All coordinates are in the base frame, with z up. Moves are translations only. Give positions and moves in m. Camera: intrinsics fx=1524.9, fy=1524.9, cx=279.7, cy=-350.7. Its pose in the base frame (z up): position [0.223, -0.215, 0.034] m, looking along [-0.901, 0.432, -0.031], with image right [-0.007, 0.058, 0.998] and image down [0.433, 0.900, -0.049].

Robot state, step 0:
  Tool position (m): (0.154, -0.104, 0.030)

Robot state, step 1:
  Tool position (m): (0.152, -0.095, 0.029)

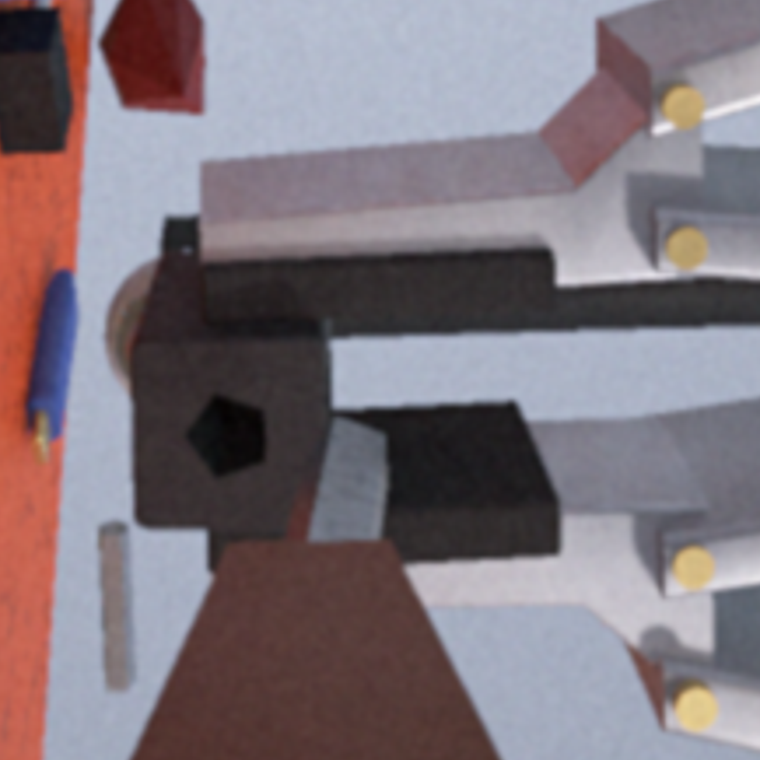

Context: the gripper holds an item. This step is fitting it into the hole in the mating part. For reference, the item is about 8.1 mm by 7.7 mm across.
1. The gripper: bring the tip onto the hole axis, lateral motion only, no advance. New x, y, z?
(0.153, -0.092, 0.016)
